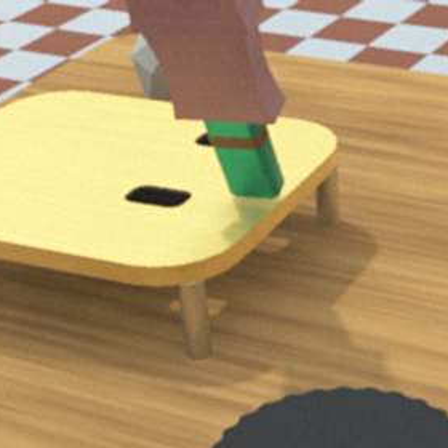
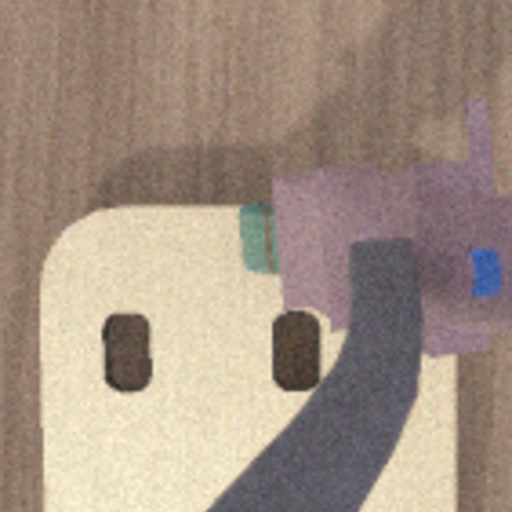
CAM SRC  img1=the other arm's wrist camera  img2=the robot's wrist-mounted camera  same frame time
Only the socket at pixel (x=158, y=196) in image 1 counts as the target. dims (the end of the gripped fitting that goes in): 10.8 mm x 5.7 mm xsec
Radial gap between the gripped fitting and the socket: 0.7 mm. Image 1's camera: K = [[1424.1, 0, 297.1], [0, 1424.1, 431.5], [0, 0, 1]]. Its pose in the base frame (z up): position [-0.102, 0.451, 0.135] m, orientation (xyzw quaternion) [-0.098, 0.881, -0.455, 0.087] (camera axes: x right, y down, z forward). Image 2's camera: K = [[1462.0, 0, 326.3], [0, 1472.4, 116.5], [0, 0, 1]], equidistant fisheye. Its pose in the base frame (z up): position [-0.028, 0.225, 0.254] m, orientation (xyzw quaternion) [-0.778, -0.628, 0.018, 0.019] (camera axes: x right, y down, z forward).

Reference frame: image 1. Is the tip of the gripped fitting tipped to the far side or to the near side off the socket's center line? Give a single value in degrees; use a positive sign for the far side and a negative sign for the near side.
18
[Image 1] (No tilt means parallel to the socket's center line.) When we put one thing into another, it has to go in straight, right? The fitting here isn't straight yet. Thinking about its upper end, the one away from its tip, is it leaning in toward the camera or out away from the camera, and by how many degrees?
In toward the camera, 18 degrees.
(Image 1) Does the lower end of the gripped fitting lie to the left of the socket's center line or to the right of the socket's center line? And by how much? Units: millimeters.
Right, 19.3 mm
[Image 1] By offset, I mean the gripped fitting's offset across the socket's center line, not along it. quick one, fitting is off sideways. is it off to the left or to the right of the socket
to the right
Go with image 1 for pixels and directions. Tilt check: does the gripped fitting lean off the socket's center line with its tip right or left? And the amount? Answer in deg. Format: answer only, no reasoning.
Right, 12 degrees
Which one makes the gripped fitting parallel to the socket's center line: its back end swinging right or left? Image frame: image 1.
Right
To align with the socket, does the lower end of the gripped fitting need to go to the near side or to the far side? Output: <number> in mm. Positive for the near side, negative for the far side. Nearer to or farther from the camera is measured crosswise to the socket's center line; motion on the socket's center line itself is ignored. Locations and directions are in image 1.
-4.6
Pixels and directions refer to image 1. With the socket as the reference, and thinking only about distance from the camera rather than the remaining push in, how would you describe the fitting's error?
Closer to the camera than the target
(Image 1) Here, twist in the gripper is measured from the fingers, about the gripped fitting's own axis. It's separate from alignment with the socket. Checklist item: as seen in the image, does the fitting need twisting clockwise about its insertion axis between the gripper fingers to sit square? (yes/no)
Yes
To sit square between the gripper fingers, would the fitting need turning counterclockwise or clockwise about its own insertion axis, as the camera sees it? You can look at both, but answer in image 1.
Clockwise
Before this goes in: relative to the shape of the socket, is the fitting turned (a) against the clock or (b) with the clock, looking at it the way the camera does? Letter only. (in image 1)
a
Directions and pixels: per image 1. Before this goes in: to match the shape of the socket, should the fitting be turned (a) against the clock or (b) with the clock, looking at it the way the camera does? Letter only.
b
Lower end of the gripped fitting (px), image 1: [257, 187]
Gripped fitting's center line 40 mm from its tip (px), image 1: [198, 20]
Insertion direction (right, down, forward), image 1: [0.06, 0.82, 0.57]
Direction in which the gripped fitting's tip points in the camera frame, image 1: [0.23, 0.57, 0.79]
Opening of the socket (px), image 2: [296, 351]
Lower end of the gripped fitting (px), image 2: [256, 237]
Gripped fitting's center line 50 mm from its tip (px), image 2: [376, 250]
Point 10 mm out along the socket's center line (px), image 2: [295, 358]
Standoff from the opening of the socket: 1.8 mm
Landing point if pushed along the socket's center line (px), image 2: [256, 236]
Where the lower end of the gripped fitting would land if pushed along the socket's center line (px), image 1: [258, 196]
